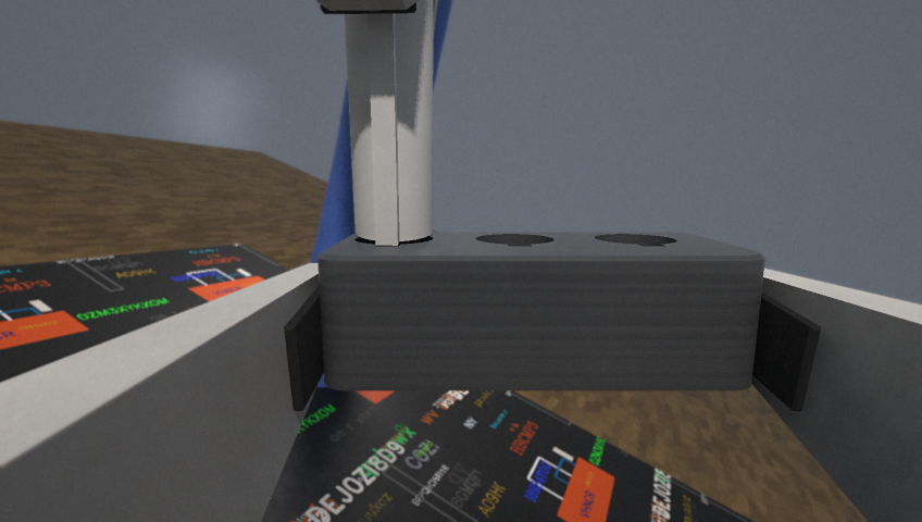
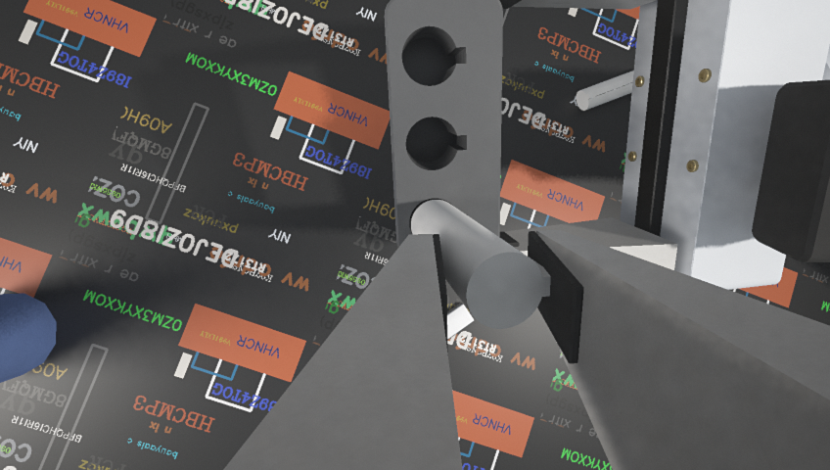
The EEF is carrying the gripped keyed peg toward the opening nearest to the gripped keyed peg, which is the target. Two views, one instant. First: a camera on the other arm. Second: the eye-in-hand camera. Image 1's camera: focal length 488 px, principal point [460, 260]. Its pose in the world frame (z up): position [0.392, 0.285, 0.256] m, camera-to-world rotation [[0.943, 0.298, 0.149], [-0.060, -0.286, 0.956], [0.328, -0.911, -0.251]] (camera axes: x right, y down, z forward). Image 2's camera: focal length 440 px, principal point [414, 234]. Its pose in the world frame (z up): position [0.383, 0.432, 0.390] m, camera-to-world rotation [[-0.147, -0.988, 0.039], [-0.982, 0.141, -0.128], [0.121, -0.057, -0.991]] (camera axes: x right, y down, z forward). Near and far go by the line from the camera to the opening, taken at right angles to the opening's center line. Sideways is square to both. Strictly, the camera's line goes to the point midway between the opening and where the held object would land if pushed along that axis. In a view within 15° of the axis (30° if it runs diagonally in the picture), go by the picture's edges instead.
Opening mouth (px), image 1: [394, 238]
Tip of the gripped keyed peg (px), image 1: [394, 230]
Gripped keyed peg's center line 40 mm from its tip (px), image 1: [390, 54]
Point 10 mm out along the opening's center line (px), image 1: [393, 197]
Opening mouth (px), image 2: [434, 222]
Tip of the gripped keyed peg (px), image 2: [435, 224]
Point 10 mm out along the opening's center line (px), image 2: [437, 229]
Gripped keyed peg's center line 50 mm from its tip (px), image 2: [478, 265]
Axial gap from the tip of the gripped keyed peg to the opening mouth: 0.002 m
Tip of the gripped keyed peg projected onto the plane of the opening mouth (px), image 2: [434, 222]
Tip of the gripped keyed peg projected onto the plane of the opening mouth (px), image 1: [394, 238]
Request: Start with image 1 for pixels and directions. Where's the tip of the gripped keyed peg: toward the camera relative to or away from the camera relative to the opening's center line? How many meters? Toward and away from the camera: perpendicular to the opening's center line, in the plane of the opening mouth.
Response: 0.000 m
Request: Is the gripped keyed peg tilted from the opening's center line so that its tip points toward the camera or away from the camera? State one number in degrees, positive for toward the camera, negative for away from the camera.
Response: -8
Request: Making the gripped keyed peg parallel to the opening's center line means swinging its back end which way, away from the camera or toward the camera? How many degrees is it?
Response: Away, 8 degrees
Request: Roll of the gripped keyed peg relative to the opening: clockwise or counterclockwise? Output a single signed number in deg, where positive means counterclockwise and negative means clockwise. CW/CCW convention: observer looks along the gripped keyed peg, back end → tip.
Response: 0
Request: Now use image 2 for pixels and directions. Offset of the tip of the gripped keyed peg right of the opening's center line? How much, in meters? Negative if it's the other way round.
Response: 0.000
